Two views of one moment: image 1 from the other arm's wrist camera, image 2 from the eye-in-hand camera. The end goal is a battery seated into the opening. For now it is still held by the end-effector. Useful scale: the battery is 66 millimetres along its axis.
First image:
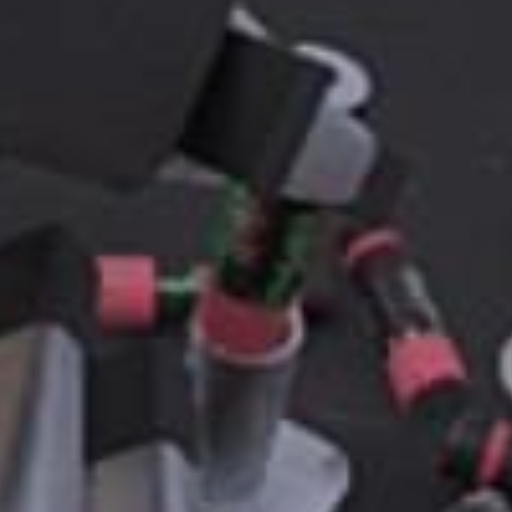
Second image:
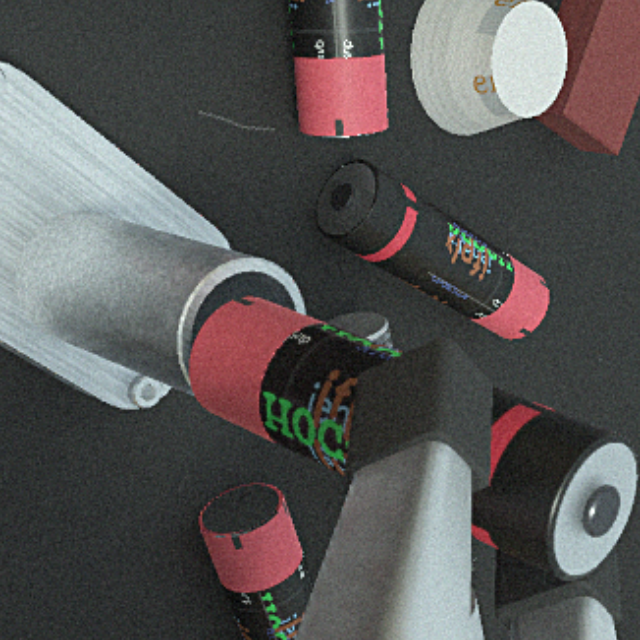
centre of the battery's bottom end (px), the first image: (238, 323)
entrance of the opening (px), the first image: (248, 321)
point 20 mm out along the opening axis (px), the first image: (263, 251)
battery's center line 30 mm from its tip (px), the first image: (273, 221)
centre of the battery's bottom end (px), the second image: (238, 356)
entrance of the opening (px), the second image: (246, 334)
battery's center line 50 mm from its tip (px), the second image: (499, 467)
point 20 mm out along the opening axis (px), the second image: (331, 363)
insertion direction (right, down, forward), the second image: [-0.74, -0.23, 0.63]
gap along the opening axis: 2.0 mm
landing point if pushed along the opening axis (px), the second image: (231, 353)
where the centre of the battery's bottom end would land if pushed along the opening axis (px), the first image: (237, 330)
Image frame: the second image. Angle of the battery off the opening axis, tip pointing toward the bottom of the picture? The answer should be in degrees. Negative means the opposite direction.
-2.1
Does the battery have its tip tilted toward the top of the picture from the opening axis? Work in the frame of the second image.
yes
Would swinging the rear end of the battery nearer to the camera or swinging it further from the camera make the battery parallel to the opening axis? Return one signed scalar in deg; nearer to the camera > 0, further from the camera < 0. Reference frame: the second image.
+5.6
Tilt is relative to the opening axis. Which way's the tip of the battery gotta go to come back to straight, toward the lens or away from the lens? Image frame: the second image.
Away
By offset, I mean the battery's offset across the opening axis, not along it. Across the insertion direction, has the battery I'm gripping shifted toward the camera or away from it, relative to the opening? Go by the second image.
It has shifted toward the camera.
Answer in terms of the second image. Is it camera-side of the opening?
Yes.
